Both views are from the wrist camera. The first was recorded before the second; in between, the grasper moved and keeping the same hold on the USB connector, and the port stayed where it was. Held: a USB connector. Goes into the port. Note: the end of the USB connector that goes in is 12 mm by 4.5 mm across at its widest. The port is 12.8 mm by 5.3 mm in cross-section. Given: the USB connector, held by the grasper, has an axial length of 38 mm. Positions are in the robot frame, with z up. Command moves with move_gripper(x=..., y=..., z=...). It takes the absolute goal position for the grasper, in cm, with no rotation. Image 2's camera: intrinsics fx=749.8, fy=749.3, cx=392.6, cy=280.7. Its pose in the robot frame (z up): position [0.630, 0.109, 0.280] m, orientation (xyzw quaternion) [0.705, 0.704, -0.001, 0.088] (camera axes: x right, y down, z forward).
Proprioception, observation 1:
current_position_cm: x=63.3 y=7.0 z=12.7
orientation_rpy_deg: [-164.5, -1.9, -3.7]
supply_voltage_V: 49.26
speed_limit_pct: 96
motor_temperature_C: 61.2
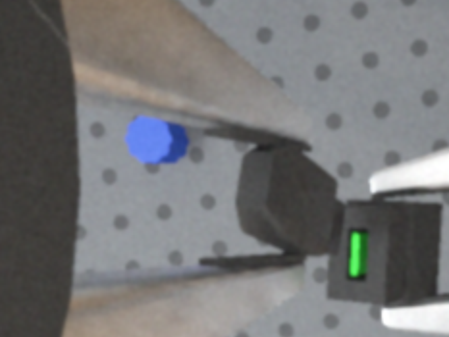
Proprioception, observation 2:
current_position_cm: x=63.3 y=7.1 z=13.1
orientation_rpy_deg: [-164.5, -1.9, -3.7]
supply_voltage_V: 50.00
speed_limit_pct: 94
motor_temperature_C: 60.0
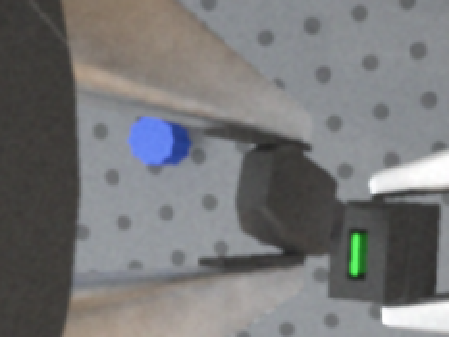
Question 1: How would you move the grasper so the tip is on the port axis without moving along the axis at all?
move_gripper(x=64.0, y=7.1, z=13.1)
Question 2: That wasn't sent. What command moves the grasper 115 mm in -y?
move_gripper(x=63.3, y=-4.4, z=13.1)
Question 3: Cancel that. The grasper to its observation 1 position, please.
move_gripper(x=63.3, y=7.0, z=12.7)
